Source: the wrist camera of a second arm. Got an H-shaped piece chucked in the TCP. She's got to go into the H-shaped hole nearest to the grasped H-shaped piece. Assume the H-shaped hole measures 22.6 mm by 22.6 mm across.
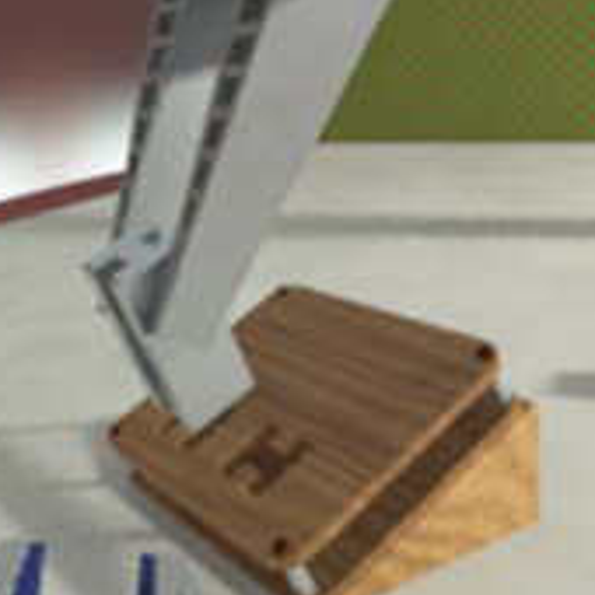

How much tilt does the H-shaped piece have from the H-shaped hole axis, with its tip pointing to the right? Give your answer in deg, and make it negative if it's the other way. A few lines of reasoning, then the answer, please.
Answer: Tip at (204, 396)
50 mm back along its center line: (134, 256)
If it were straight, that would be at (121, 257)
The difference has a component of 11.8 px to the right
At about 3.81 px/mm, that's 11.8 / 3.81 = 3.1 mm
Its rear end leans asin(3.1 / 50) = 4° that way, so its tip points to the left
Answer: -4
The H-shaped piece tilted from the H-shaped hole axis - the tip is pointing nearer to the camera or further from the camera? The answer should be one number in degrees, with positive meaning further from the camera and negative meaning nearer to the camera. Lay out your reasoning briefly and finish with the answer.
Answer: If it were straight, the H-shaped piece would be seen about 58° from end-on
It's seen about 54° from end-on
Its rear end leans 58 - 54 = 4° nearer to the camera, so its tip points further from the camera
Answer: +4
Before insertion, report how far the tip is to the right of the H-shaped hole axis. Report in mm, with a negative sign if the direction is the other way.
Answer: -5.7
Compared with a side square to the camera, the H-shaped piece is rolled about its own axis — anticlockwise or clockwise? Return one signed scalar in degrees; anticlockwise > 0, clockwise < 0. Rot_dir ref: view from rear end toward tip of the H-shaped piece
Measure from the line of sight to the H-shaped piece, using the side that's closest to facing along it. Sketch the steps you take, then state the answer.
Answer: Across its tip, its midline runs from (177, 418) to (230, 375)
Square to the camera, that would run from (172, 412) to (236, 380)
So it's rolled about 20° anticlockwise
Answer: +20
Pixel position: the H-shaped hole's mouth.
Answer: (262, 457)
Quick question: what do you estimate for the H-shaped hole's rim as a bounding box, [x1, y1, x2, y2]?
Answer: [216, 424, 309, 493]
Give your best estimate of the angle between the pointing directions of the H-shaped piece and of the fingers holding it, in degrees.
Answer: 51 deg
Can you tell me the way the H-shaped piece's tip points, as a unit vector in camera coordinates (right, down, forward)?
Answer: [0.38, 0.80, 0.47]
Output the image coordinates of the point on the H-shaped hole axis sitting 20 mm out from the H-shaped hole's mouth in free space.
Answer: (234, 408)
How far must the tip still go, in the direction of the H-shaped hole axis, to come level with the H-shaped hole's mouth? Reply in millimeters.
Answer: 29.9 mm
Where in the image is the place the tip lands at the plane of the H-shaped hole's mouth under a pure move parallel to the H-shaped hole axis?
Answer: (247, 470)
